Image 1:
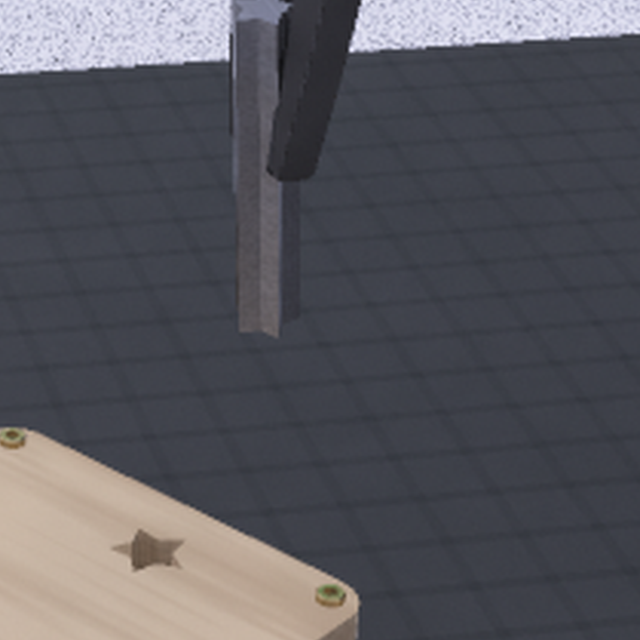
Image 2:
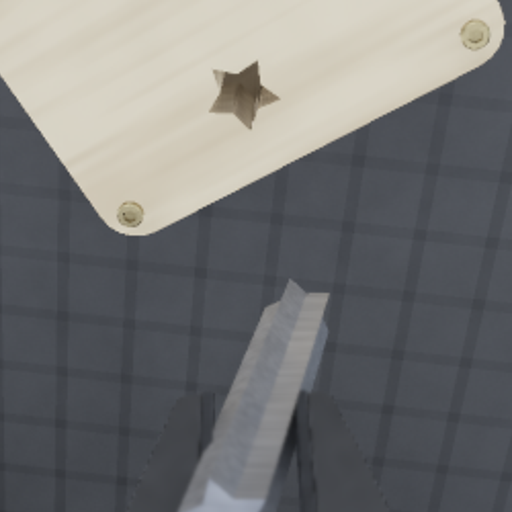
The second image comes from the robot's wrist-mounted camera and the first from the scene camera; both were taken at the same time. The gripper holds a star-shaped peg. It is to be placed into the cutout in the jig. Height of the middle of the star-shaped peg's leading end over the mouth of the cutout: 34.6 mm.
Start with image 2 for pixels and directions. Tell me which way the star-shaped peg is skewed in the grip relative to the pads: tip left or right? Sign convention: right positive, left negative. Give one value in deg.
11
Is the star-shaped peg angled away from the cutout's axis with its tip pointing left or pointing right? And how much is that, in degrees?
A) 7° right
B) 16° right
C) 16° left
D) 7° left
A
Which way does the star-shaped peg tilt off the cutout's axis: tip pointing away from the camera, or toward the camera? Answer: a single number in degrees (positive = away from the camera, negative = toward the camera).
6
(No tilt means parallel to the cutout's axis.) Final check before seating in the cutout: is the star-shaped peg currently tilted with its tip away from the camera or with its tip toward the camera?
It is tilted with its tip 6° away from the camera.
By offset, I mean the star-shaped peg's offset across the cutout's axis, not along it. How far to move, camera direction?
21.6 mm toward the camera.
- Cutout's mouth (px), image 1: (149, 551)
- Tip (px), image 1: (265, 319)
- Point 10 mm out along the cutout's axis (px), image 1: (152, 500)
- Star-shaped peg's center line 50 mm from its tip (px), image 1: (263, 65)
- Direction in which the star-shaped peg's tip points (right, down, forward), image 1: [0.07, 0.80, 0.59]
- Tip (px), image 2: (300, 310)
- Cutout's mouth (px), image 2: (241, 94)
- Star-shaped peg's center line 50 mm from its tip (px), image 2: (242, 473)
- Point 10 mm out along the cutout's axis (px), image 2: (237, 115)
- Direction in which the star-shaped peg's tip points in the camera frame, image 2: [0.20, -0.38, 0.91]
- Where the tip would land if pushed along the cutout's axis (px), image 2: (306, 214)
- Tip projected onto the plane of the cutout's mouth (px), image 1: (251, 495)
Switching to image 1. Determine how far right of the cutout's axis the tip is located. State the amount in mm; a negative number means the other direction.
16.5
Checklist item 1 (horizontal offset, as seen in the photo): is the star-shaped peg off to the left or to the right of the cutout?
Right
